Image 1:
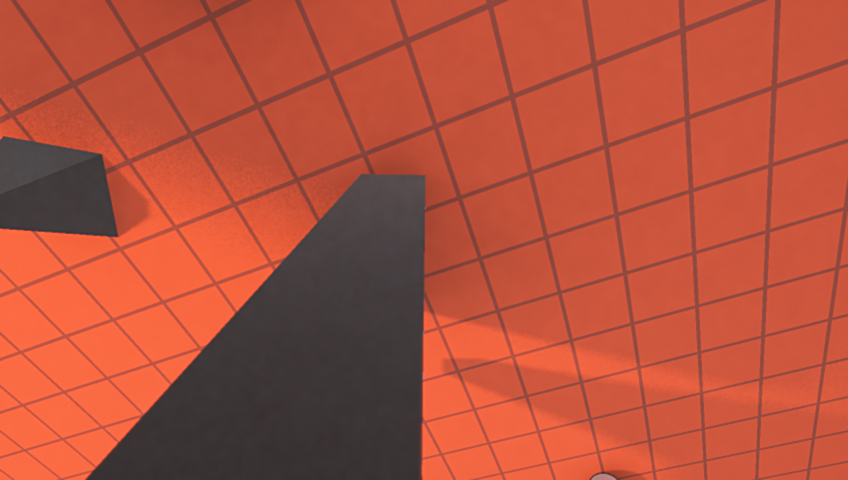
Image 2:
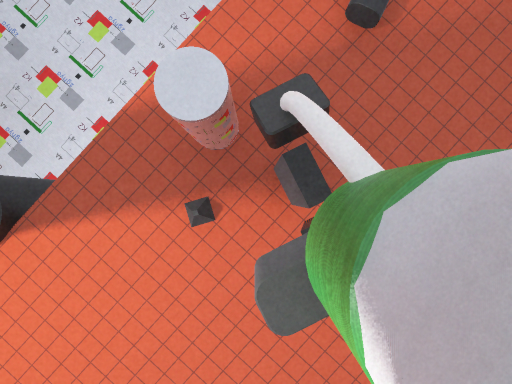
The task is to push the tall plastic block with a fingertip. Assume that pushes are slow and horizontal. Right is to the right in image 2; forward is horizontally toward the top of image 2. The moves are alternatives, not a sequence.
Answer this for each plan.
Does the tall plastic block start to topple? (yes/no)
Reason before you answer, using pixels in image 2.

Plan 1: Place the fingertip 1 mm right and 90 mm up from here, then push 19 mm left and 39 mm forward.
Center of mass: [297, 179]
Path: [333, 229] to [308, 179]
The push is 113 mm up, and the edge of the base is 23 mm past the center of mass.
Tipping takes table friction over about 0.2, and most tables have more.
Answer: yes

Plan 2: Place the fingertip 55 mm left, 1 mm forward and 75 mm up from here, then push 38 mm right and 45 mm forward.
Center of mass: [297, 179]
Path: [261, 227] to [307, 172]
The push is 98 mm up, and the edge of the base is 12 mm past the center of mass.
Tipping takes table friction over about 0.1, and most tables have more.
Answer: yes
